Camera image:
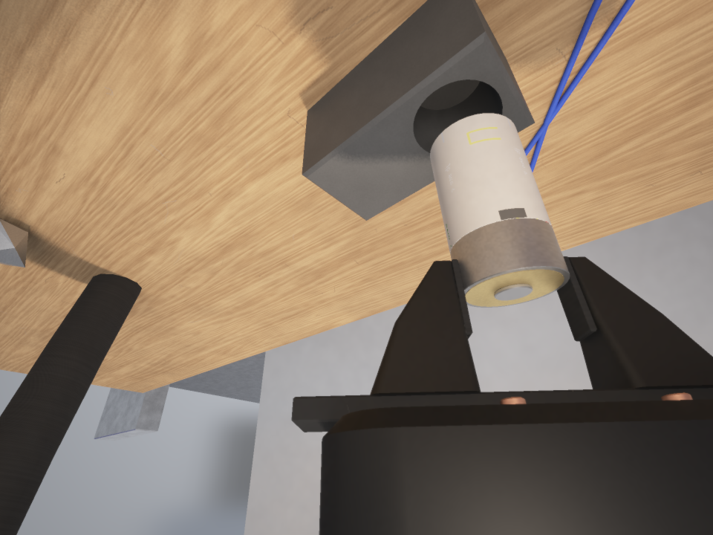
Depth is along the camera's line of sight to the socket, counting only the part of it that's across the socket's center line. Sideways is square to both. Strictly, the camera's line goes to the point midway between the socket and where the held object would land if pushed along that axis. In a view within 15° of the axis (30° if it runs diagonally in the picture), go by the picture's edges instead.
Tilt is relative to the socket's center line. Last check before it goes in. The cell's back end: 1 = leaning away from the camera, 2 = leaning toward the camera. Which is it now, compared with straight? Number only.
1

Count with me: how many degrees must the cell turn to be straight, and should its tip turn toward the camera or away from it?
6 degrees, away from the camera.

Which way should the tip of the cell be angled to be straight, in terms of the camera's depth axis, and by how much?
Away from the camera, 6°

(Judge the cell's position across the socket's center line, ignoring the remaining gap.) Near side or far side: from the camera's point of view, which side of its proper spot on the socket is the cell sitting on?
Far side

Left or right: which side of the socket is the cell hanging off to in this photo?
right
